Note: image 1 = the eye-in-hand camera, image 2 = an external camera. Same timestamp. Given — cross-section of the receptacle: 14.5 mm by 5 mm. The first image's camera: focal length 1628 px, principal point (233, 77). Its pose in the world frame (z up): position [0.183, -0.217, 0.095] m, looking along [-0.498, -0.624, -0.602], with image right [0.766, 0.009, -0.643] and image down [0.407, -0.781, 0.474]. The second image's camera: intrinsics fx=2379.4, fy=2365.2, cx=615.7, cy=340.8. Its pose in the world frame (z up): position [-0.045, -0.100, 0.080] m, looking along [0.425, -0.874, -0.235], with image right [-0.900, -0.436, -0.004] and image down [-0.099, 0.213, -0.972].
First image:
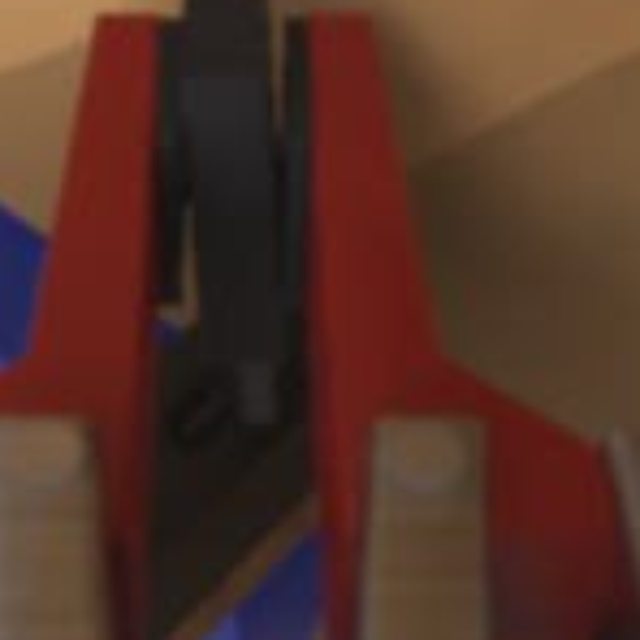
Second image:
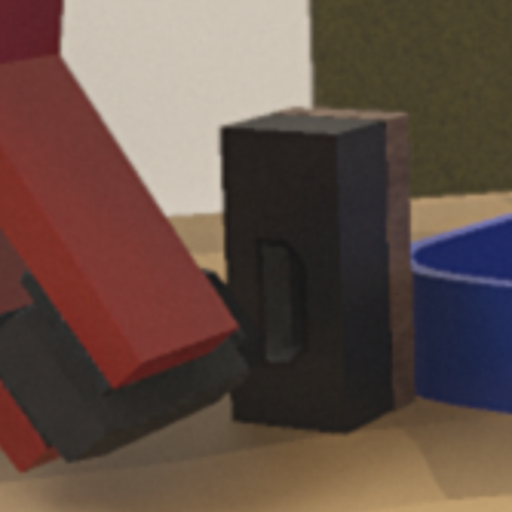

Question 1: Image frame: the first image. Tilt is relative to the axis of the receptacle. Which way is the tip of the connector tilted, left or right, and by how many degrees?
Right, 2 degrees
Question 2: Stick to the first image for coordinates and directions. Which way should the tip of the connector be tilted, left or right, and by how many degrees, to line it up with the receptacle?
Left, 2 degrees
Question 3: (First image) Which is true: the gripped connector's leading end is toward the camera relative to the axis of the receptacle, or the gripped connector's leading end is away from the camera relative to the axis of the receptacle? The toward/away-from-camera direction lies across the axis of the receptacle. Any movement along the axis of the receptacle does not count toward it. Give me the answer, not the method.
toward
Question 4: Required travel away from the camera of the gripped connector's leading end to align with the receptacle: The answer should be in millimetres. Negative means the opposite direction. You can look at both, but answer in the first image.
2.4
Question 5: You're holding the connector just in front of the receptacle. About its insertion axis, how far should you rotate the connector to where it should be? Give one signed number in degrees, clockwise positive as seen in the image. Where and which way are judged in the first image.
+40°
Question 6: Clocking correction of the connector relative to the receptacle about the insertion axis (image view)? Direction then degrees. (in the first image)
CW 40 deg
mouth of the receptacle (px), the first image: (219, 394)
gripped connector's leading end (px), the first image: (249, 367)
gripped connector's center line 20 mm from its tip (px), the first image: (237, 201)
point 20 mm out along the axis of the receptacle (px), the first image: (212, 240)
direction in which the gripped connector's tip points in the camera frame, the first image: [0.06, 0.81, 0.58]
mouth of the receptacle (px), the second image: (282, 304)
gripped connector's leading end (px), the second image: (228, 313)
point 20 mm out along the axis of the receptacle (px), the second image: (192, 340)
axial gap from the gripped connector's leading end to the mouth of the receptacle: 6.2 mm
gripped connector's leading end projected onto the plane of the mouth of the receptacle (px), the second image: (255, 303)
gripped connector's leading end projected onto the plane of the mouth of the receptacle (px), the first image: (250, 412)
